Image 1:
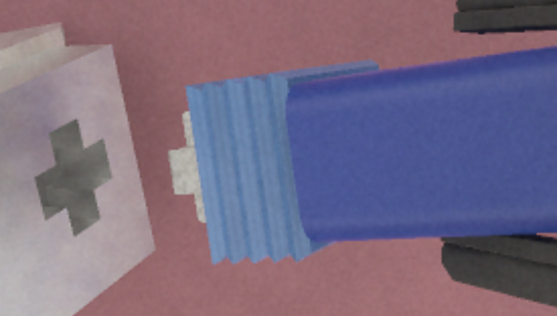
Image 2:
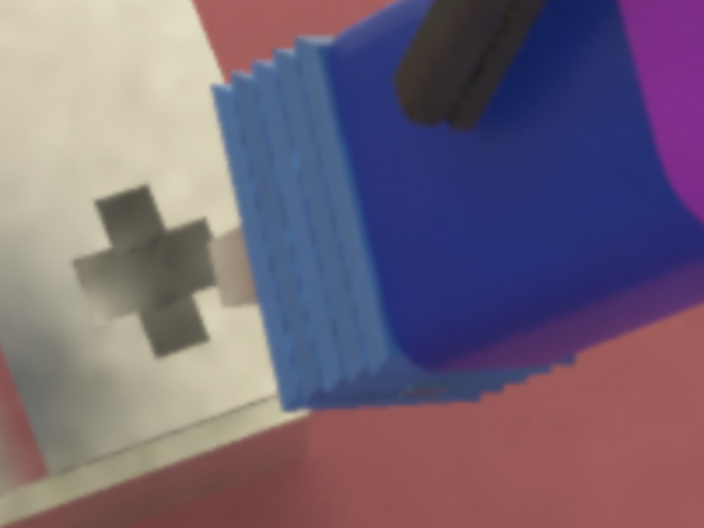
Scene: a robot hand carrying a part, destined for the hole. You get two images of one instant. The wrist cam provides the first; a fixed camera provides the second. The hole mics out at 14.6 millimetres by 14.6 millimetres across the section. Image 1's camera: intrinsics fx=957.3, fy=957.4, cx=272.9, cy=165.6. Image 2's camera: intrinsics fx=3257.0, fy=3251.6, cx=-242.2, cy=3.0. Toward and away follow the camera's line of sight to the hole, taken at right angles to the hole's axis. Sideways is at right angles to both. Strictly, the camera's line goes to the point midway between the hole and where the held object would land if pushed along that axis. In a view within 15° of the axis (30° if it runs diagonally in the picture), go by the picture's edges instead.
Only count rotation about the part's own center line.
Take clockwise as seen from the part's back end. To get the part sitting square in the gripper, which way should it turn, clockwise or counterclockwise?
clockwise

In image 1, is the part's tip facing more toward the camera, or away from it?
away

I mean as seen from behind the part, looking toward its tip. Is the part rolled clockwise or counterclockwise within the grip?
counterclockwise

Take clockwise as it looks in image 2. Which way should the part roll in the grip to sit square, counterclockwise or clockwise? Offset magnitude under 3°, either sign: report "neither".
clockwise
